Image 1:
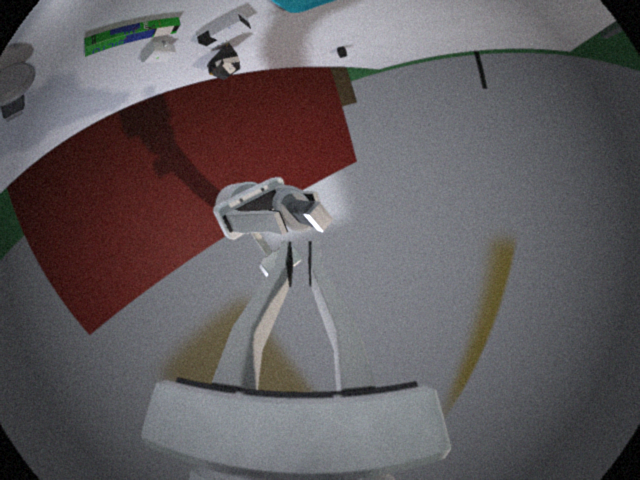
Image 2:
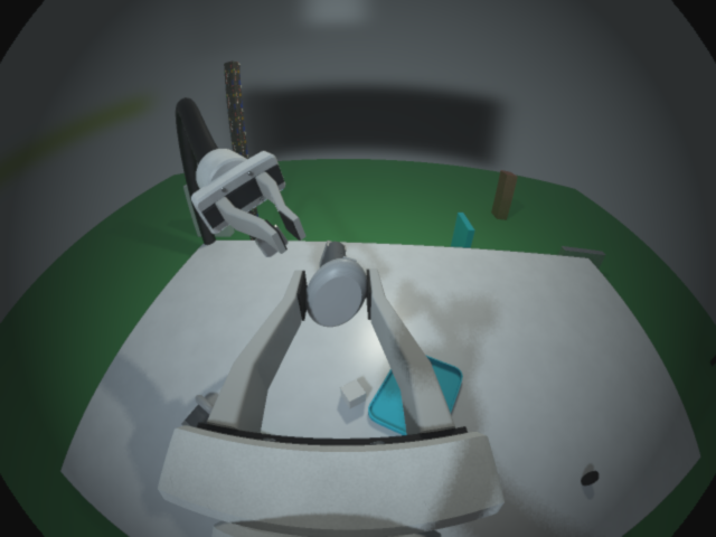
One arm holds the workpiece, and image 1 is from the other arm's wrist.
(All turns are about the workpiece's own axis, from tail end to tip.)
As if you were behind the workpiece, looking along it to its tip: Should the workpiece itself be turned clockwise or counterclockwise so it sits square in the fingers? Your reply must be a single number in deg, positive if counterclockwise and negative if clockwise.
21
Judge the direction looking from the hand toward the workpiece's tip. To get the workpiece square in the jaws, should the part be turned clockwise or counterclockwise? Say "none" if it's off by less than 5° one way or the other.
counterclockwise
